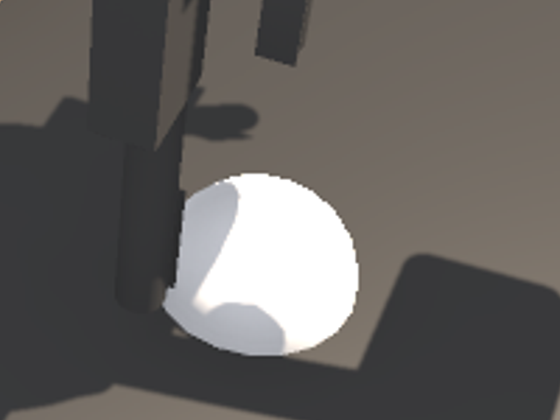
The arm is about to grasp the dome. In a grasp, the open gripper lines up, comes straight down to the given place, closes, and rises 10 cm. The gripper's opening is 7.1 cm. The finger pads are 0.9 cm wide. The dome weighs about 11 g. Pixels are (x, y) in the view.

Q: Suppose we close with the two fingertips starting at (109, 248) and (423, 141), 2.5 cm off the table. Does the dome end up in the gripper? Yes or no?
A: No
